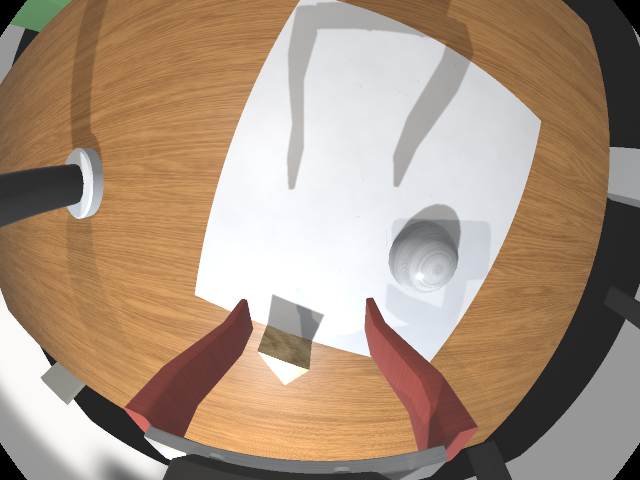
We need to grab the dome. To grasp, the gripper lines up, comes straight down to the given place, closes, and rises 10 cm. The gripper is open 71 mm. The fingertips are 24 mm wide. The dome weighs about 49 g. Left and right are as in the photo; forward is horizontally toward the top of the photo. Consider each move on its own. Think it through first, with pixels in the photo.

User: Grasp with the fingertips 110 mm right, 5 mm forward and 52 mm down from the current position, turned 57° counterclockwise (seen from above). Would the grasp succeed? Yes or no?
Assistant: Open fingertips: (416, 304) and (463, 238)
Their height above the table: 24 mm
Way in: clear.
The fingers overlap it by 10 mm from their tips.
They meet a corner or a slope.
That's too steep for friction to hold.
Answer: No

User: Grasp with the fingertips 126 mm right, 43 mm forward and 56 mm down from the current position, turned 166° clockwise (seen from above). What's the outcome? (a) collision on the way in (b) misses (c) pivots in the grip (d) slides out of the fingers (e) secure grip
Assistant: Open fingertips: (425, 239) and (491, 218)
Their height above the table: 21 mm
Way in: a finger hits the dome at (431, 257).
Answer: a
